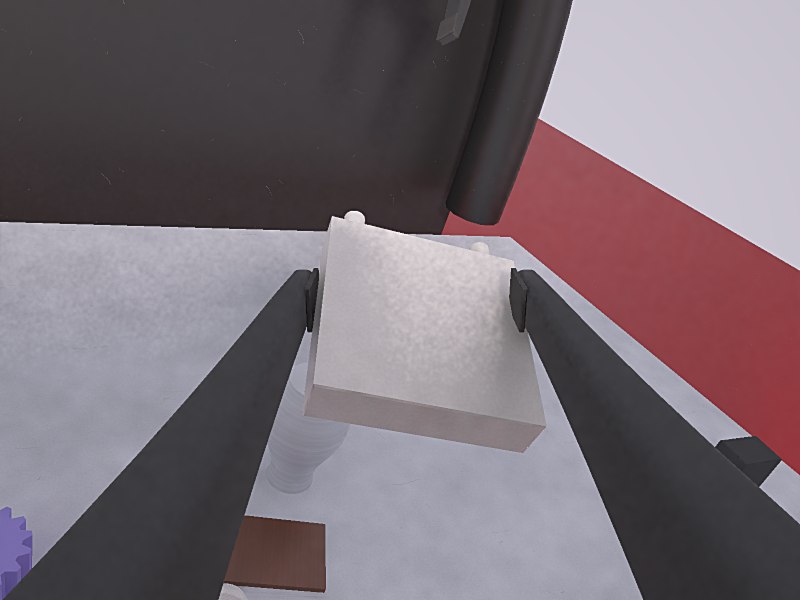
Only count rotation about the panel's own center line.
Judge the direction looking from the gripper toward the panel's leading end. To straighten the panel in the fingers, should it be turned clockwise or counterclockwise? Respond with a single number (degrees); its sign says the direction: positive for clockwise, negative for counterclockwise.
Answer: -17.8
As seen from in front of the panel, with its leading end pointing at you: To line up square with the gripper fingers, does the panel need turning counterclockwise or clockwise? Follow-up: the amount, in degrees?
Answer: Clockwise, 17.8°
